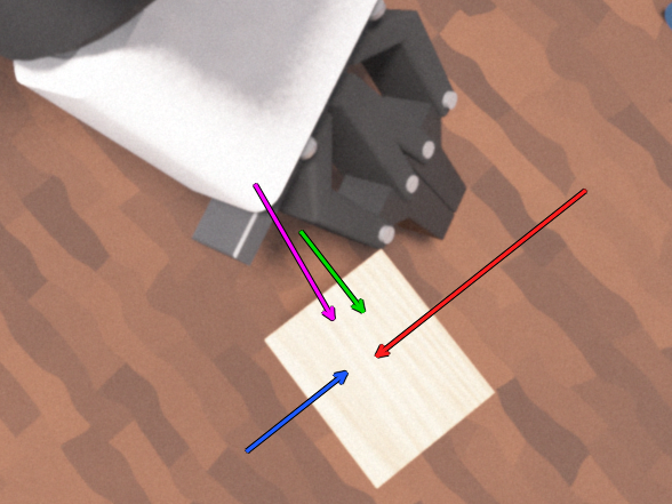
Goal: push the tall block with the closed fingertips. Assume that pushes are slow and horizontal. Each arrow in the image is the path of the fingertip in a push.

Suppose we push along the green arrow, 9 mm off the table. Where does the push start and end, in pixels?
From (301, 232) to (362, 310)

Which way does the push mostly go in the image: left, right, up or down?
down

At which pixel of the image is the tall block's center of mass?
(358, 353)

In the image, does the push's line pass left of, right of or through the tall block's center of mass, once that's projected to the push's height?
Right of it

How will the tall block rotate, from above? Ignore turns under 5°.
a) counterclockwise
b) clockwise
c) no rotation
b
